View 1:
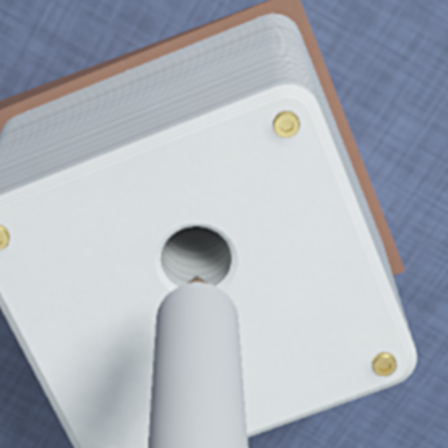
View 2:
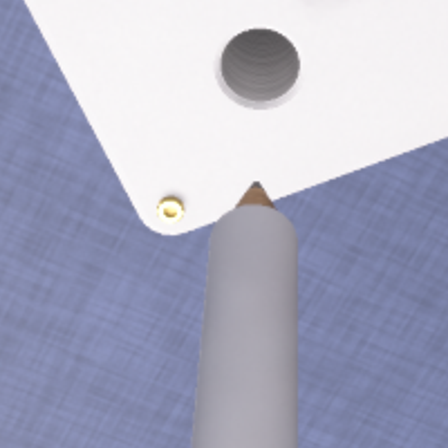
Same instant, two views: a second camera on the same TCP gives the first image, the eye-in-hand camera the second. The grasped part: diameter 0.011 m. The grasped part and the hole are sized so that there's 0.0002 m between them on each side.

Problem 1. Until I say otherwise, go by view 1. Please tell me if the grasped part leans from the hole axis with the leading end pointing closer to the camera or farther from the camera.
Farther

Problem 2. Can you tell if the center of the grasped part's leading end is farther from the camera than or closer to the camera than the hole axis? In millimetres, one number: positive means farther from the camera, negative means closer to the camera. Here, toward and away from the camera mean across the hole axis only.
-7

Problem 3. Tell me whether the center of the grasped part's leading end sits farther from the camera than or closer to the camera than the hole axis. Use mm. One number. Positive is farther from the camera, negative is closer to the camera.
-7
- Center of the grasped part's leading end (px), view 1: (197, 279)
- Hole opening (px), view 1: (196, 261)
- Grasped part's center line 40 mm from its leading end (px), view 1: (197, 413)
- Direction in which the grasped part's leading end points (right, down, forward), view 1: [-0.01, -0.37, 0.93]
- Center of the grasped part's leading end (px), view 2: (256, 184)
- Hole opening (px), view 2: (260, 67)
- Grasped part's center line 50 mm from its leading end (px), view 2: (245, 426)
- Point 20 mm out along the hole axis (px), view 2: (257, 129)
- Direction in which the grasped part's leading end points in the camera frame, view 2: [0.00, -0.54, 0.84]
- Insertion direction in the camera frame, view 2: [0.00, -0.51, 0.86]
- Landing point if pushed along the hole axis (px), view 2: (259, 112)
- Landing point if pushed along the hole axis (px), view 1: (197, 220)

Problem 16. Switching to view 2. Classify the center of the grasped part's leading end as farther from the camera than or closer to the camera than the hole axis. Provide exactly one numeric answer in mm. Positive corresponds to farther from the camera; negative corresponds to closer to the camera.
7

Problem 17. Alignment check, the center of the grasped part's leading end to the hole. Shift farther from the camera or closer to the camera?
Closer
